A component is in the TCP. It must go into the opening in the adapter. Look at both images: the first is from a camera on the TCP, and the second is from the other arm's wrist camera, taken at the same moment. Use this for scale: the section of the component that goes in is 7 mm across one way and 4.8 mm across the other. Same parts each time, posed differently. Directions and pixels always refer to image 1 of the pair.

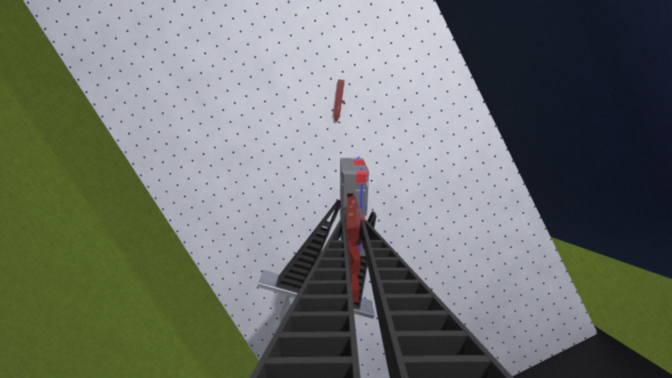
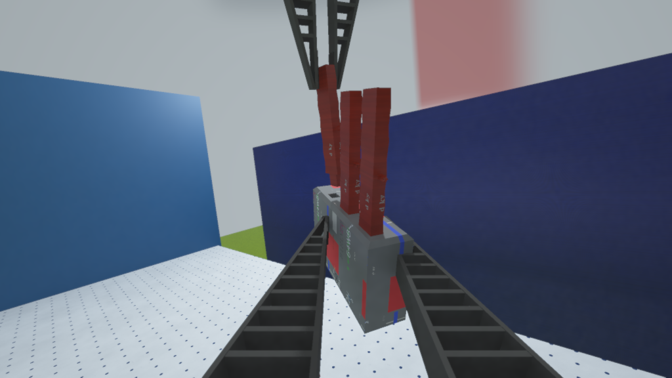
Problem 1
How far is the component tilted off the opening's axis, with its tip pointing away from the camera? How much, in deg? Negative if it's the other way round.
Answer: 6.3
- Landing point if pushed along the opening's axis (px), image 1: (352, 197)
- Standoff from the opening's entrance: 6.5 mm

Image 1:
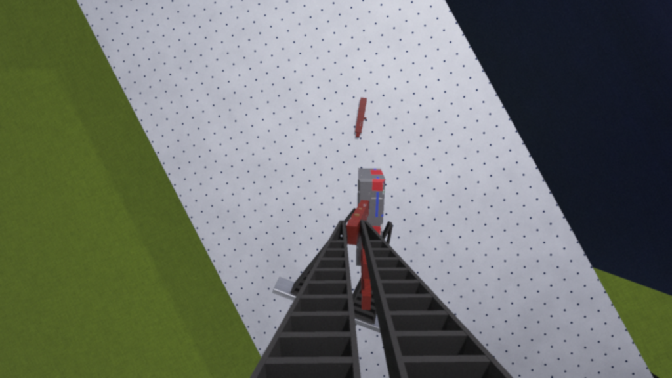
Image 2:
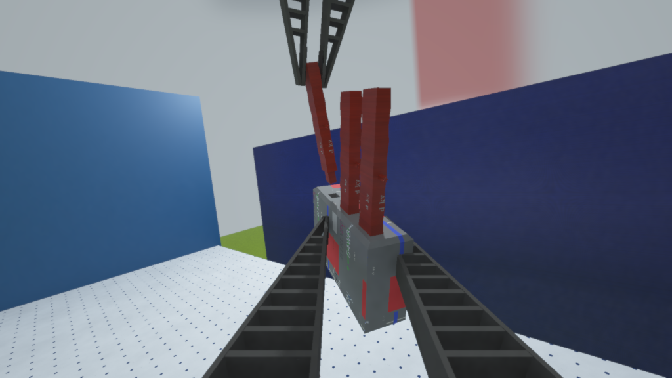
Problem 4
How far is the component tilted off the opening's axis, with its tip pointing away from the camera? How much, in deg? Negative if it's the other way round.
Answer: 5.5
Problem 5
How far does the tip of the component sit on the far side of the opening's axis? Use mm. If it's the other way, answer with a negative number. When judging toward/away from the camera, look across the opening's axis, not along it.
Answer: -3.2
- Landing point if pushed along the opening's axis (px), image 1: (365, 201)
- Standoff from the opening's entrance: 8.3 mm

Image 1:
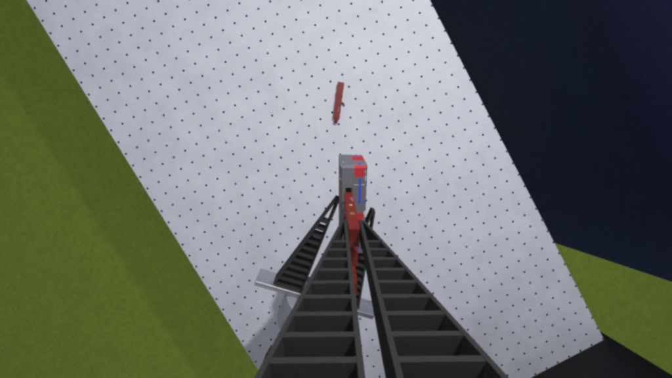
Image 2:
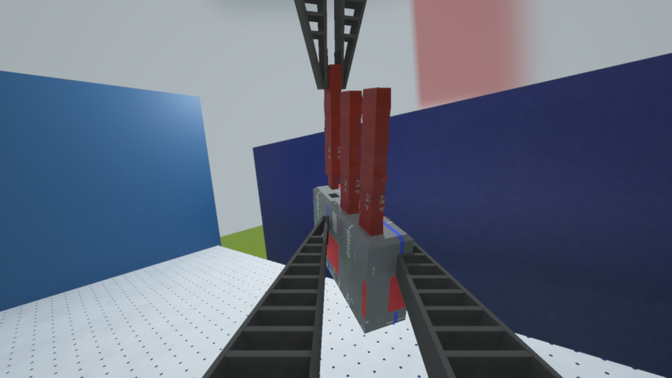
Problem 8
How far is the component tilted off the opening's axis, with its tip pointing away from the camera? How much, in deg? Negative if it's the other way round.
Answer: 0.0
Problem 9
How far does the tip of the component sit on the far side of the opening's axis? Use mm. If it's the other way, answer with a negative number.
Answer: 1.2
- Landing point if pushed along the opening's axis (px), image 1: (347, 193)
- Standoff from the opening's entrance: 5.7 mm

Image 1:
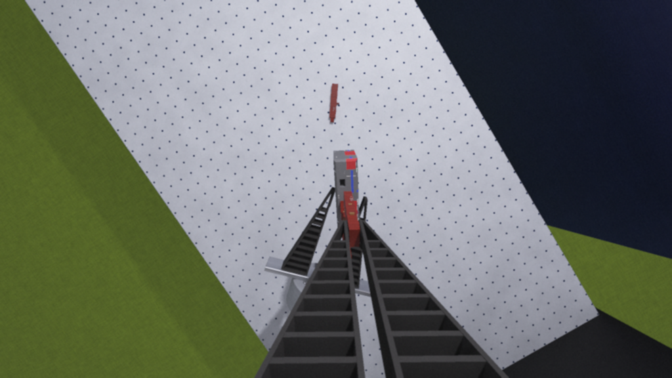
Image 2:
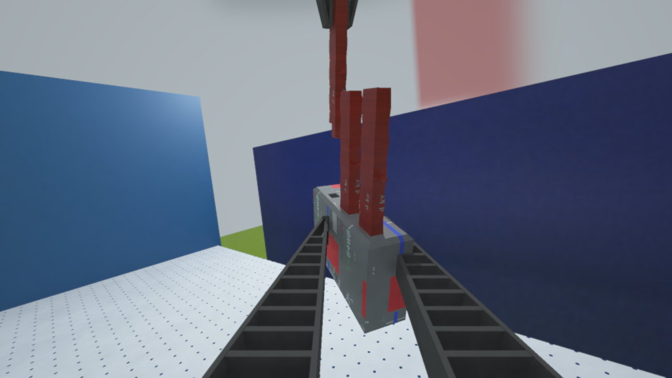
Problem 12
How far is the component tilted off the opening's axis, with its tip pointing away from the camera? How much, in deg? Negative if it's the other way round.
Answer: -0.7
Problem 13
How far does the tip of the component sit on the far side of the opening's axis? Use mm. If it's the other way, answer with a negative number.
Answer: -1.0
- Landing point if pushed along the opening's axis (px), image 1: (345, 181)
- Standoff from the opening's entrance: 37.6 mm
